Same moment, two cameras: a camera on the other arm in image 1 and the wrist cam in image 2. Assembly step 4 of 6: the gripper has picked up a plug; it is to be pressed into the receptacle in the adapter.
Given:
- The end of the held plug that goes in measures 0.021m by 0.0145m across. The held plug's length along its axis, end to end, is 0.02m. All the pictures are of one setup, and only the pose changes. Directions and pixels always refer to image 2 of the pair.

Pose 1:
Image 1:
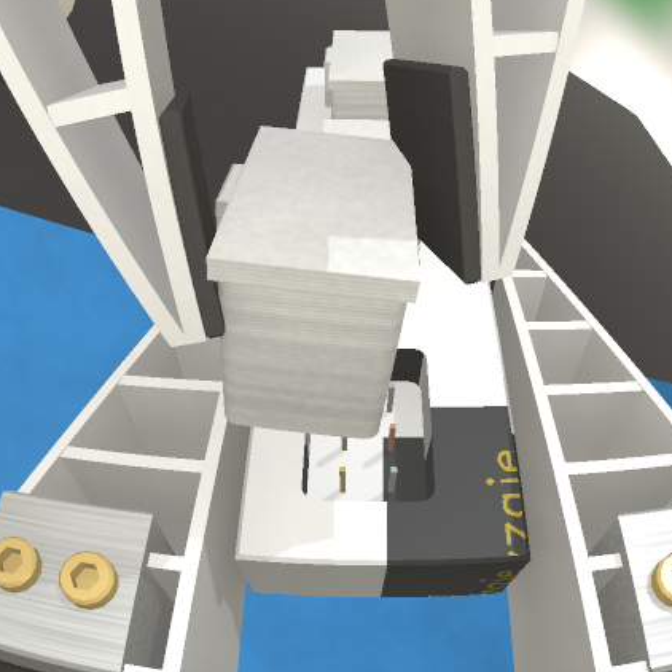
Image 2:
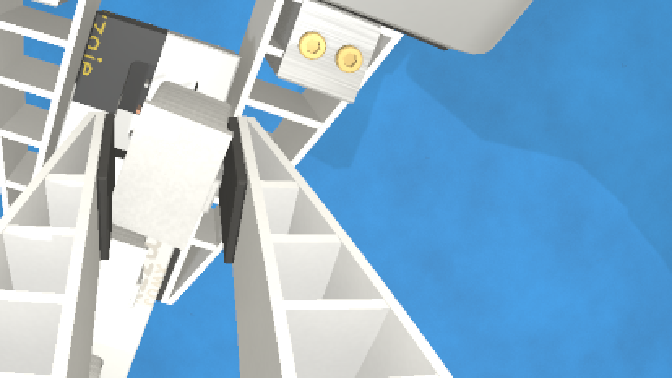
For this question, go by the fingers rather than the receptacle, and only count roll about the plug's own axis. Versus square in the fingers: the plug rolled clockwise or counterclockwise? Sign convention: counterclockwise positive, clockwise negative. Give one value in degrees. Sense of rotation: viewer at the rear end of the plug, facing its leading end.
-17

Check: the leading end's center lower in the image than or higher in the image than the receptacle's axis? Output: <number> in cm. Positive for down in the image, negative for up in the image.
+0.21

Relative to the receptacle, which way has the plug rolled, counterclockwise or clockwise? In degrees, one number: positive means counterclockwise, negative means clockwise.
-2

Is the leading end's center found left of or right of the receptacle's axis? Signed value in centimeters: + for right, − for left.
+0.60
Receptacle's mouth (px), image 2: (151, 117)

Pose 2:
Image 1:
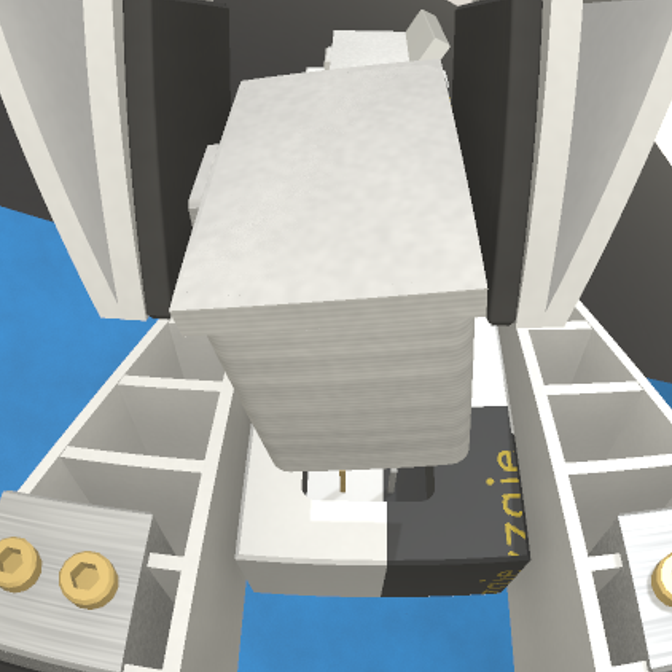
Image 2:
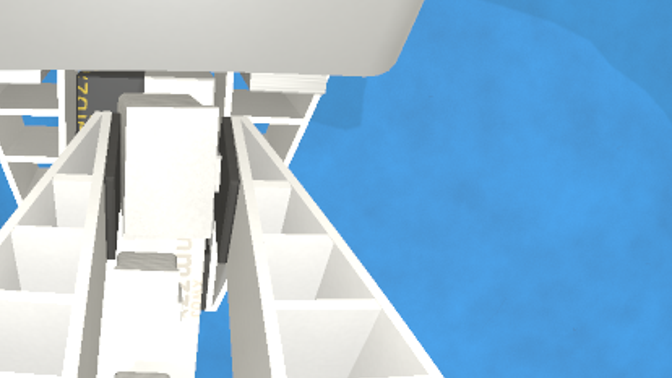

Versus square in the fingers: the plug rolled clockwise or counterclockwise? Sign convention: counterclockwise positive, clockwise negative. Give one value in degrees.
0

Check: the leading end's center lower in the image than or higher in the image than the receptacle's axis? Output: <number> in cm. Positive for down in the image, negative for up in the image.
-0.75

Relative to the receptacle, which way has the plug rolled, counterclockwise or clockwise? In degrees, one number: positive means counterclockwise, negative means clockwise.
0

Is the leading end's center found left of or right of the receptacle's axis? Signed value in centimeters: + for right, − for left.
+0.08
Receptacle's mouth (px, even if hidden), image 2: (150, 154)

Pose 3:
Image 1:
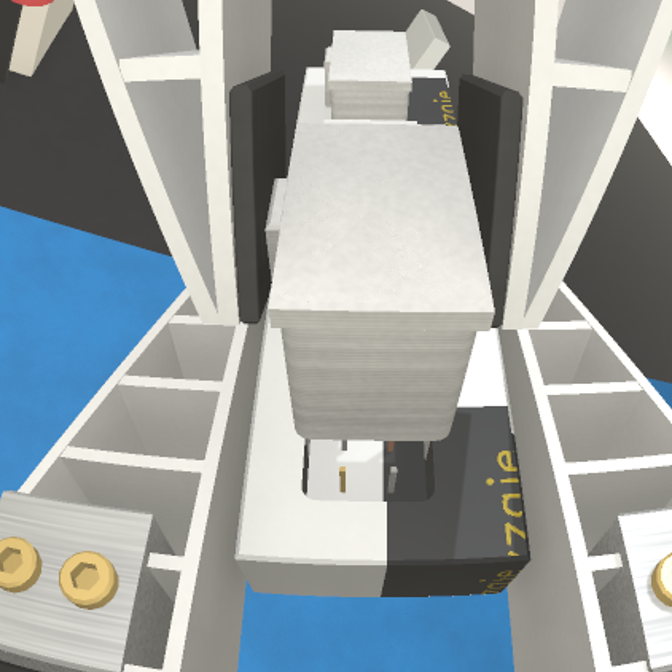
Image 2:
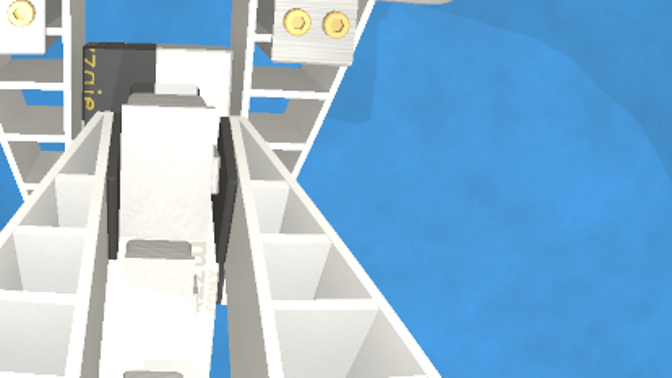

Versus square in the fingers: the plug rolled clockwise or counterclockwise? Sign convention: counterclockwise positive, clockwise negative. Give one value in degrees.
0

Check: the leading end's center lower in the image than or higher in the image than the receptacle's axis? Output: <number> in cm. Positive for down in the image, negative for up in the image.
0.00

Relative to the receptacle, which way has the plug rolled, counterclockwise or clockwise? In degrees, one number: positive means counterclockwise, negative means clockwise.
0

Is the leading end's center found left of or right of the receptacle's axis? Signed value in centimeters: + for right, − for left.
0.00
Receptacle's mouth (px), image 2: (163, 132)

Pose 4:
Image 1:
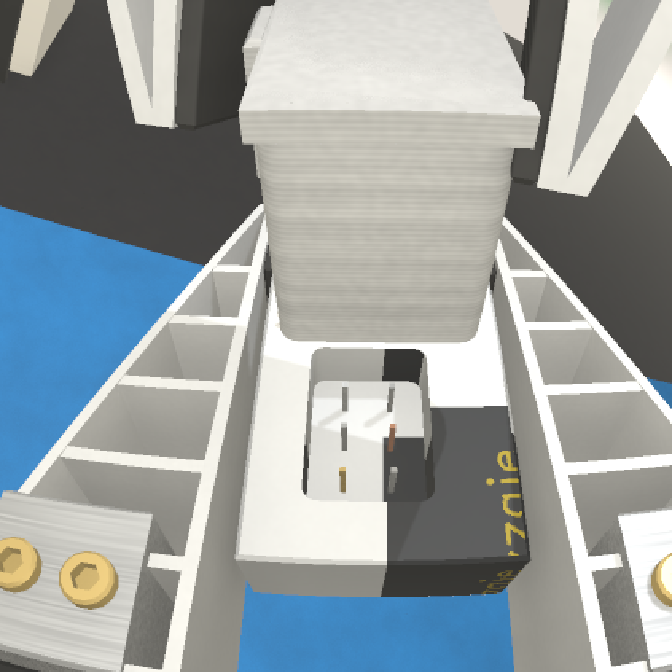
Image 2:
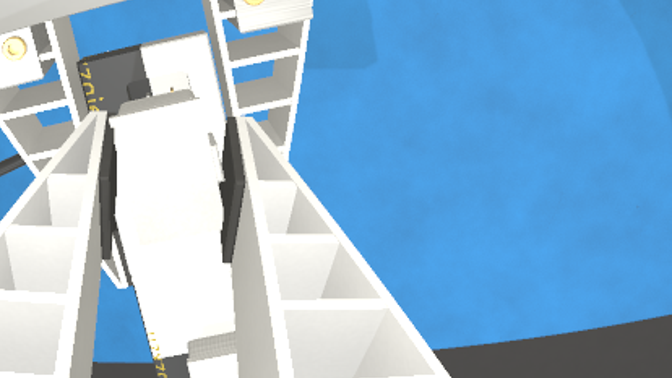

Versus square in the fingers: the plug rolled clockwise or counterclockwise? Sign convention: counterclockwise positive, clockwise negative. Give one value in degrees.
+15

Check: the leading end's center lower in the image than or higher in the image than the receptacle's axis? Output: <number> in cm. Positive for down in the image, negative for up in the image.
-0.01

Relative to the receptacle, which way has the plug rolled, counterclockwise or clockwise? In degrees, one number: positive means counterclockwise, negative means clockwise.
0

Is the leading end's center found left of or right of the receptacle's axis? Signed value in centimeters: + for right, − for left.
0.00
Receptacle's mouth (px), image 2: (165, 119)

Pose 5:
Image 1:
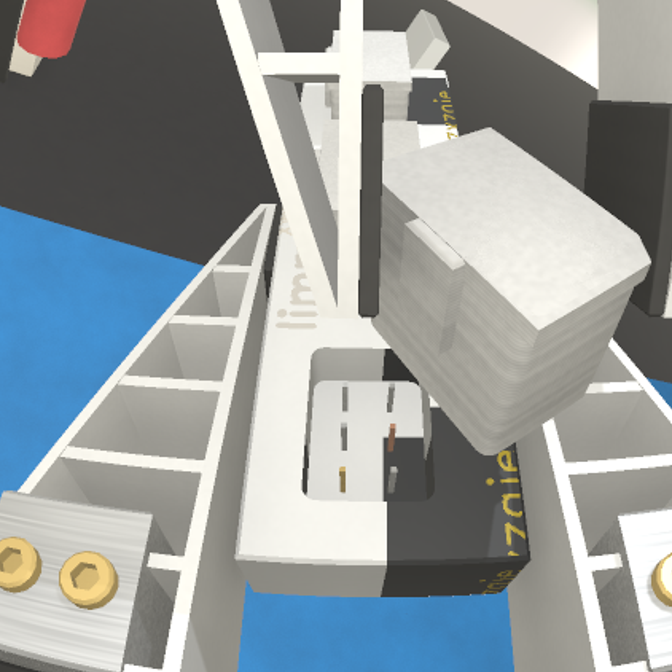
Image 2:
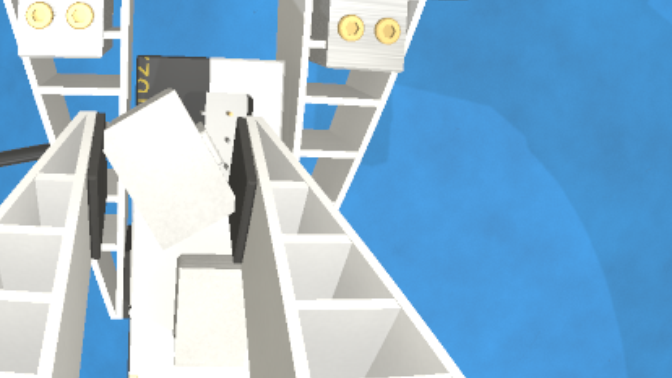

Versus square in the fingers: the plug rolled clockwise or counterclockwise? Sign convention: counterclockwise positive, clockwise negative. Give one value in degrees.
+32

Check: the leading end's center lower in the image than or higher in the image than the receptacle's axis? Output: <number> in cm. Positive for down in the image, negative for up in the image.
+0.02

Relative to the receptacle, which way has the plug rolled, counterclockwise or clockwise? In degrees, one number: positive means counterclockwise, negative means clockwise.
+32

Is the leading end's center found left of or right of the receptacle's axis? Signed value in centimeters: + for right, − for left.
-1.11
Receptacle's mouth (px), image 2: (216, 142)
